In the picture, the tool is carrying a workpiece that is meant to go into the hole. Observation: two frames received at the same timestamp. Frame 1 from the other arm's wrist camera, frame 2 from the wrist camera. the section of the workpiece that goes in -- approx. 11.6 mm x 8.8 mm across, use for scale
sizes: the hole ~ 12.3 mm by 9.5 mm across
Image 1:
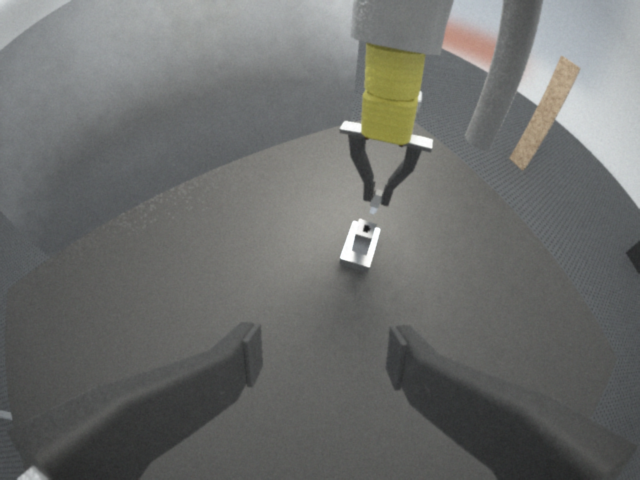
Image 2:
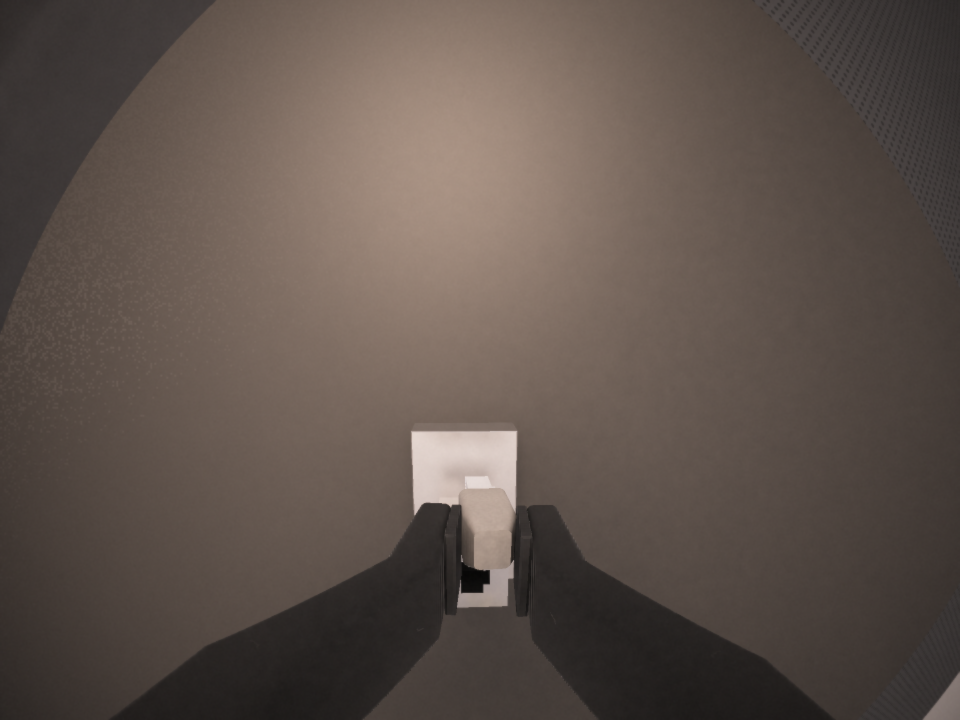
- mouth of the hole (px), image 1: (366, 228)
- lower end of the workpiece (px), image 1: (372, 210)
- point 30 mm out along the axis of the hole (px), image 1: (370, 214)
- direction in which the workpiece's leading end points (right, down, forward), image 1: [-0.08, 0.53, 0.85]
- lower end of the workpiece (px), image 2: (476, 494)
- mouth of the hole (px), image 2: (472, 577)
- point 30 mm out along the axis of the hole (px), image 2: (475, 633)
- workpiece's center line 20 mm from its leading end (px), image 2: (484, 521)
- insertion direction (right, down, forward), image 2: [-0.05, -0.06, 1.00]
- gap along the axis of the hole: 2 mm
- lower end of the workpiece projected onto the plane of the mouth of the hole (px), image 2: (475, 492)
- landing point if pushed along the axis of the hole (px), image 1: (372, 211)

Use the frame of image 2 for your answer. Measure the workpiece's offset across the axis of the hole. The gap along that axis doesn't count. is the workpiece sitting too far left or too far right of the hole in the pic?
too far right

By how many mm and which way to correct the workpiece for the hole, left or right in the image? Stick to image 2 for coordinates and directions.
3 mm left

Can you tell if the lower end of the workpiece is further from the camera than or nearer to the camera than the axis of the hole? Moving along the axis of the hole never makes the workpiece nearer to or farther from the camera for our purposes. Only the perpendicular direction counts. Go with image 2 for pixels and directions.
nearer

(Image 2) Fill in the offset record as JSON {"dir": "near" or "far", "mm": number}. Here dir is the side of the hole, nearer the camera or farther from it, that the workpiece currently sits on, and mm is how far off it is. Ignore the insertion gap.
{"dir": "near", "mm": 30}

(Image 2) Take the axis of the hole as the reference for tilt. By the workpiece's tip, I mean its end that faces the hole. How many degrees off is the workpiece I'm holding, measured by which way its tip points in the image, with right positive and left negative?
-3.6°

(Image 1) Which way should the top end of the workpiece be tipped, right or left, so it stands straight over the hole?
It should be tipped left.
